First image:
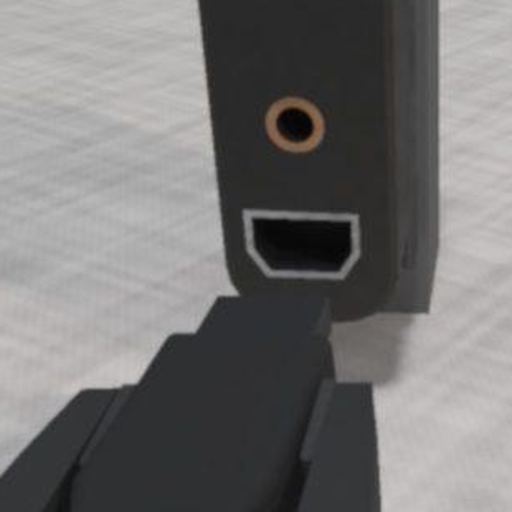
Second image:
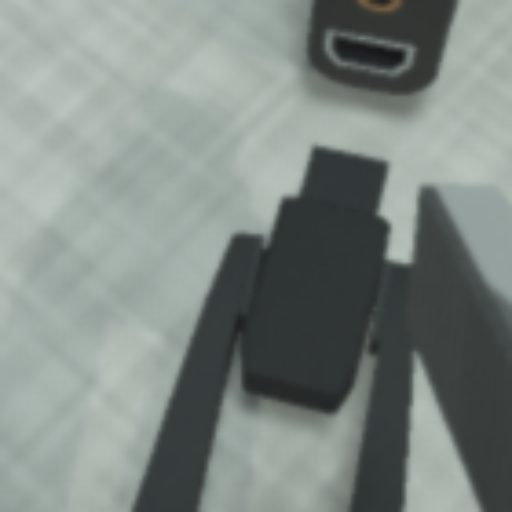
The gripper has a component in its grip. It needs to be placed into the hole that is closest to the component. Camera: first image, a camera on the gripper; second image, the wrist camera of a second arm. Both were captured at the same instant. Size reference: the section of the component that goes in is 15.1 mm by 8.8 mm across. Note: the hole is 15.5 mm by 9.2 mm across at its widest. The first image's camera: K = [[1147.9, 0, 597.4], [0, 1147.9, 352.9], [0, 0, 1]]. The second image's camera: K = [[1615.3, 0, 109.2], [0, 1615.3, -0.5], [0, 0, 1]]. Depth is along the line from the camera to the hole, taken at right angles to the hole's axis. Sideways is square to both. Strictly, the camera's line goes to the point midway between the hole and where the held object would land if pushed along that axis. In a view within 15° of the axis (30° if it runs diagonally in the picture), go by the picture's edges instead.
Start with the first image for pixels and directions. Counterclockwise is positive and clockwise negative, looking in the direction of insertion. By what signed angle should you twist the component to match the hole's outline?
-3°

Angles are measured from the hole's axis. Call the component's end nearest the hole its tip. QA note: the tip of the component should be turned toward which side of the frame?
Left

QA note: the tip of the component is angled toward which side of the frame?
Right

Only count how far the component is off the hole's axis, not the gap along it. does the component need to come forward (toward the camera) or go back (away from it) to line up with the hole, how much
back, 0.8 mm
